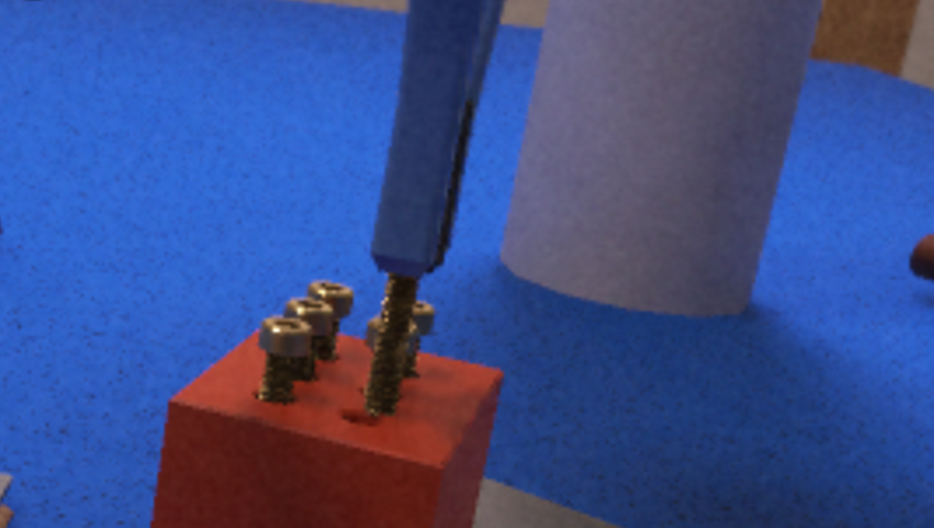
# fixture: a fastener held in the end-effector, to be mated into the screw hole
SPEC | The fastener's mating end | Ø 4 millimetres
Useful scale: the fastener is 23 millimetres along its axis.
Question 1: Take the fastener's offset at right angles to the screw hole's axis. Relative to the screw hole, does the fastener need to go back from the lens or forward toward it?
Forward toward the lens, 3.1 mm.
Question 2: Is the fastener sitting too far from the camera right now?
Yes
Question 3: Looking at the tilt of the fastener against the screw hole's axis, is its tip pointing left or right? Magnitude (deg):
0 degrees
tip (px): (379,411)
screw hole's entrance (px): (361,417)
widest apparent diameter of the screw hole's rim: 40 px
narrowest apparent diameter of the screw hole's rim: 12 px
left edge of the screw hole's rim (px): (341,413)
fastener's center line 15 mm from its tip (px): (401,292)
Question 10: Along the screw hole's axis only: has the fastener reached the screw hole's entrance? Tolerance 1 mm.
yes
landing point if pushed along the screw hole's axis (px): (379,412)
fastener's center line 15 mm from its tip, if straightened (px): (401,292)
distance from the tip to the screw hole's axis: 3.6 mm
